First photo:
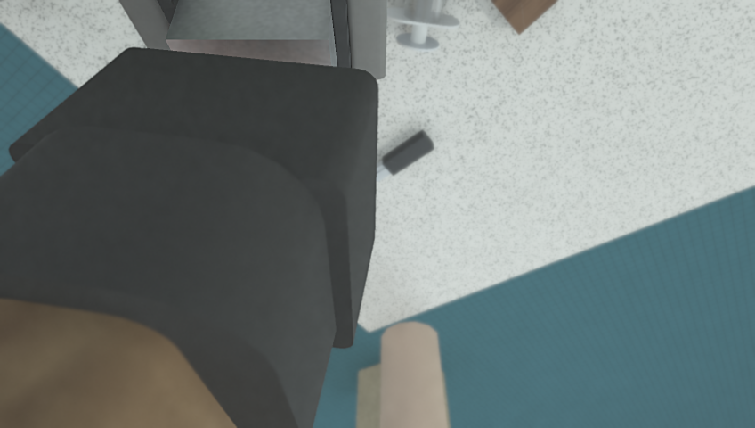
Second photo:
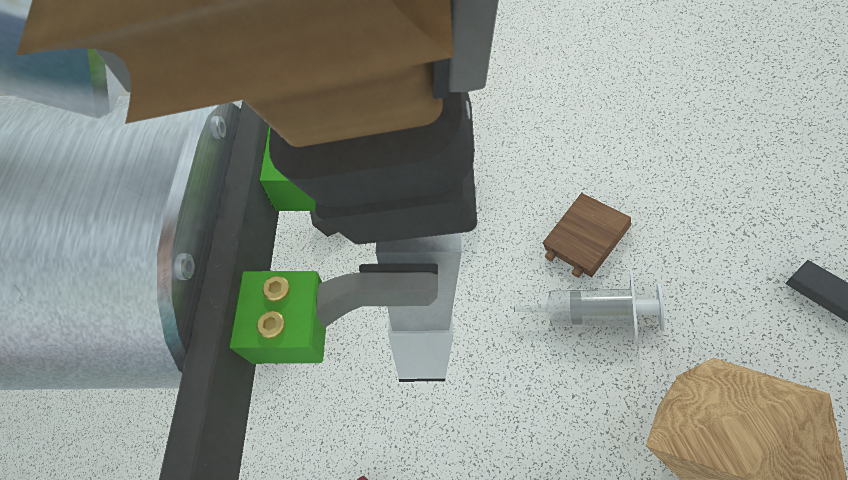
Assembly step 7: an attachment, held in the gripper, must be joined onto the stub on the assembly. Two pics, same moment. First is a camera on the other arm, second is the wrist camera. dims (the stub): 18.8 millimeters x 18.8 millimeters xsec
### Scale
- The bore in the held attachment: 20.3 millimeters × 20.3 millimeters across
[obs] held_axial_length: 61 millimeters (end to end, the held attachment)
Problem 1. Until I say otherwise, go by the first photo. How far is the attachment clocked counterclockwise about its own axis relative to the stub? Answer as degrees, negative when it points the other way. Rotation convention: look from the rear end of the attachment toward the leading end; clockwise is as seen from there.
0.0
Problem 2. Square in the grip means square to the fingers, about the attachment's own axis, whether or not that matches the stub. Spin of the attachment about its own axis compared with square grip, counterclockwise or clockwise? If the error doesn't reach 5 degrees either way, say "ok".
ok
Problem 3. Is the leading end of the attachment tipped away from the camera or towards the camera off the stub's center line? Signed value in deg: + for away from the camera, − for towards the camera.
11.5
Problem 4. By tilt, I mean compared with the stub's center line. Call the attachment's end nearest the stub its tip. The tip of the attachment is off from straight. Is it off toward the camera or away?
away
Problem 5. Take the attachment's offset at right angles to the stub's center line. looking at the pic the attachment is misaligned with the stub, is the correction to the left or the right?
to the left
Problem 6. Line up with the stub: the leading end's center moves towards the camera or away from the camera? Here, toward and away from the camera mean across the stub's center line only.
Away
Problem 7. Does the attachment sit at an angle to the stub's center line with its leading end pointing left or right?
Right
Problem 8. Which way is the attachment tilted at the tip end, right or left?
Right
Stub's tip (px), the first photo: [265, 97]
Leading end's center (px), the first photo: [268, 161]
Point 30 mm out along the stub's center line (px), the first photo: [229, 320]
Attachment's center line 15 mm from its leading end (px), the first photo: [216, 262]
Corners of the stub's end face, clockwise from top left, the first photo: [165, 39], [328, 39], [340, 140], [219, 140]
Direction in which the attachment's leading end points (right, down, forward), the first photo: [0.15, -0.73, 0.67]
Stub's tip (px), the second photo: [418, 214]
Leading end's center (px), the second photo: [410, 178]
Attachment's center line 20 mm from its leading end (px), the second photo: [377, 129]
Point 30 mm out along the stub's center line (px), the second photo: [416, 125]
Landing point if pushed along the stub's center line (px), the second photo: [412, 207]
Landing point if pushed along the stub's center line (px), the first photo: [278, 89]
